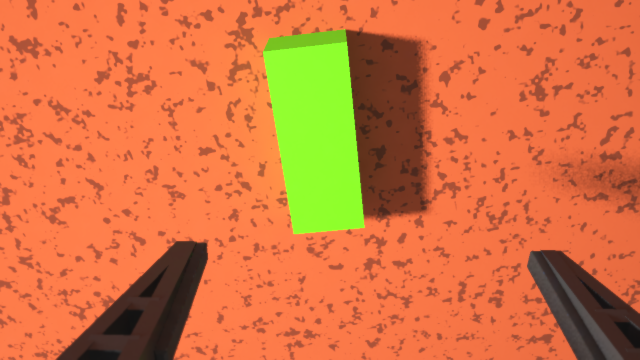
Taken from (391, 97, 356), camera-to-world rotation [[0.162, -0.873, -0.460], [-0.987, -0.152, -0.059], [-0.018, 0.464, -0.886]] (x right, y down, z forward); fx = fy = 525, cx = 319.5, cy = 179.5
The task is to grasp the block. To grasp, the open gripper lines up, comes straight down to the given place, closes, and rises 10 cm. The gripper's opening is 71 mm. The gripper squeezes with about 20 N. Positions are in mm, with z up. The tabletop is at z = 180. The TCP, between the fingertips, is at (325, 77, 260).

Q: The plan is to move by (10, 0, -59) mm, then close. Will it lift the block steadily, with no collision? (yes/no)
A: no

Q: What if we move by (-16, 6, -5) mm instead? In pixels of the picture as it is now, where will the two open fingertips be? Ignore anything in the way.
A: (182, 287) and (472, 295)

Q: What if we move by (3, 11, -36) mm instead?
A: (197, 160) and (452, 166)

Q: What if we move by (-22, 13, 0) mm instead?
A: (146, 316) and (442, 323)

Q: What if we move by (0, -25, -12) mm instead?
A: (319, 235) and (610, 242)

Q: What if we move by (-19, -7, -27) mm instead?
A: (248, 252) and (498, 258)

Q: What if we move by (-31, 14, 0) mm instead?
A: (145, 343) and (431, 351)
